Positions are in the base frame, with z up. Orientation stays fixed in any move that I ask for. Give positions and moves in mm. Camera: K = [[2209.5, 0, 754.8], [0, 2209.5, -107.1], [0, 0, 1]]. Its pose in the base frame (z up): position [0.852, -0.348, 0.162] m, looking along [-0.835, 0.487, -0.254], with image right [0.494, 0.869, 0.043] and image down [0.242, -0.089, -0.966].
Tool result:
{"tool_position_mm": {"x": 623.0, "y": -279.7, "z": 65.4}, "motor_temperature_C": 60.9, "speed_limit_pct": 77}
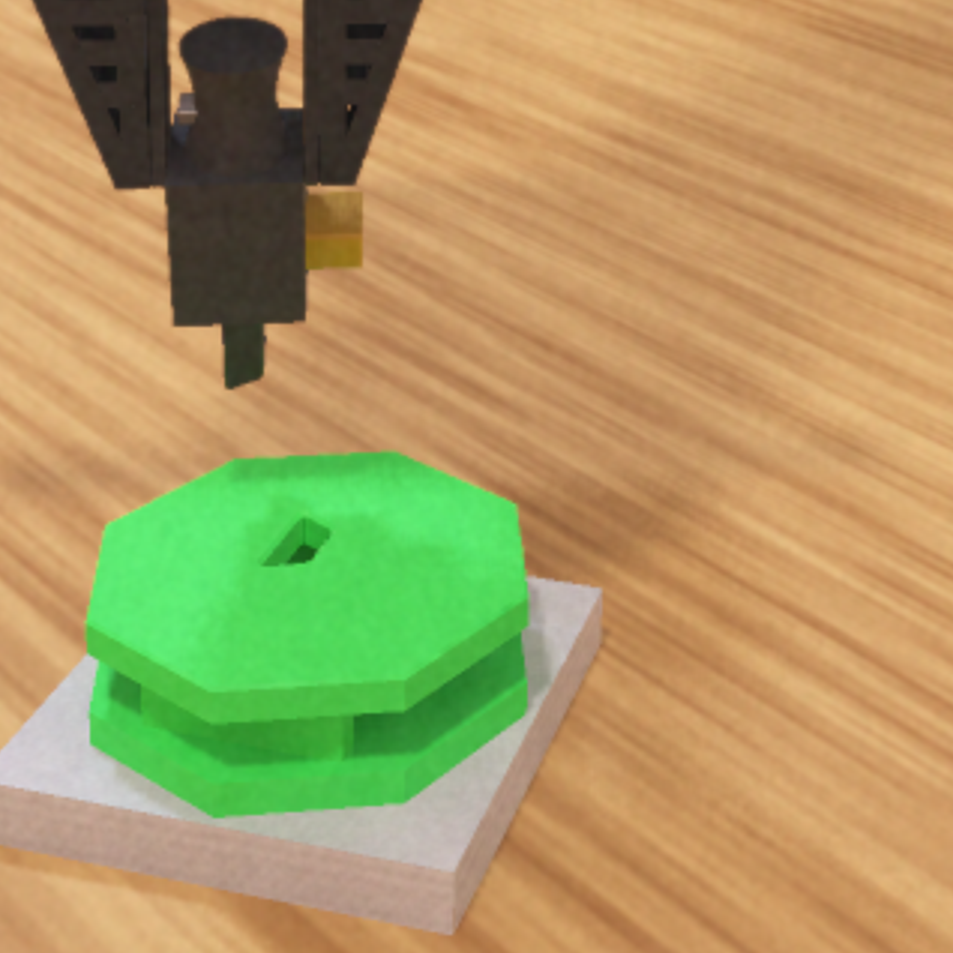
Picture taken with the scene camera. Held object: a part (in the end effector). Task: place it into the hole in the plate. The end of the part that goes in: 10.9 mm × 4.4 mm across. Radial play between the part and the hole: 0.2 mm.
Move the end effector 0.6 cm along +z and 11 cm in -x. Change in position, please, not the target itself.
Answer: {"x": -110.0, "y": 0.0, "z": 6.0}
